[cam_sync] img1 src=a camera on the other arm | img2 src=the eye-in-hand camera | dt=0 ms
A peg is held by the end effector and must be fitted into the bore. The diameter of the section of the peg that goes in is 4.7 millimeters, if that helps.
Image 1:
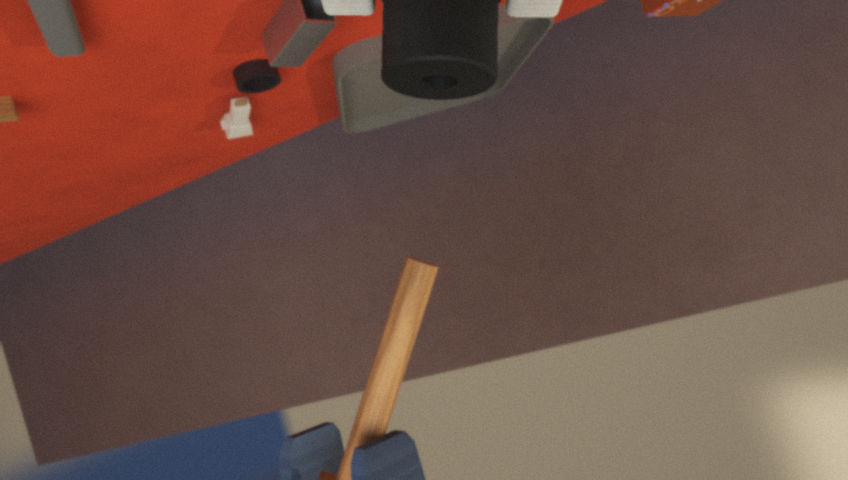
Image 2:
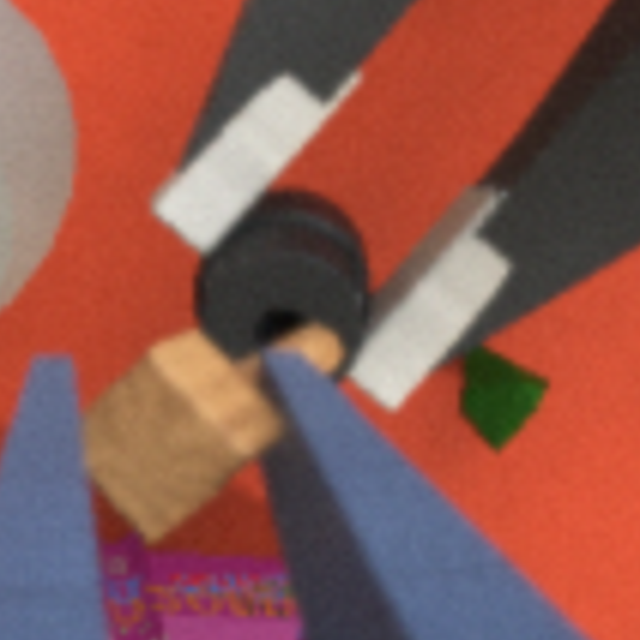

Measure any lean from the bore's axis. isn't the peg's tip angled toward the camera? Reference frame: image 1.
yes

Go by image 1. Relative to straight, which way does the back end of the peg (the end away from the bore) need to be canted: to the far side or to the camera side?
Camera side

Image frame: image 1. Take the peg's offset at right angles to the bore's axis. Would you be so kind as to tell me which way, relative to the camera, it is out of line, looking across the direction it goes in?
Toward the camera

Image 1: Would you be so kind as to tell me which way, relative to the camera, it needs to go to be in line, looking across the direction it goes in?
Away from the camera

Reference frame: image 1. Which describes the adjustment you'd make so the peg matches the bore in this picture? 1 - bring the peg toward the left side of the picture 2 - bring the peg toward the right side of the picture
2

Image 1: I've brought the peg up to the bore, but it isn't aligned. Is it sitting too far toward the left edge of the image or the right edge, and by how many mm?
The left edge, 1.9 mm

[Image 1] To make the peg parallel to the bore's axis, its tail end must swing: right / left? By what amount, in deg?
right, 16°
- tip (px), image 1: (422, 261)
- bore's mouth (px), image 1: (438, 82)
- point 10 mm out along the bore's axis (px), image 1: (437, 145)
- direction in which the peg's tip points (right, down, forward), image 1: [0.30, -0.95, -0.03]
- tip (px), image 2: (315, 352)
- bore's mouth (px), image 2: (281, 332)
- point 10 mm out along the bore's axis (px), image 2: (280, 358)
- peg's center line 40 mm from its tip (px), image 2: (174, 433)
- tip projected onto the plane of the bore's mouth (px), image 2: (311, 277)
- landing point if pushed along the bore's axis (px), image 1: (426, 64)
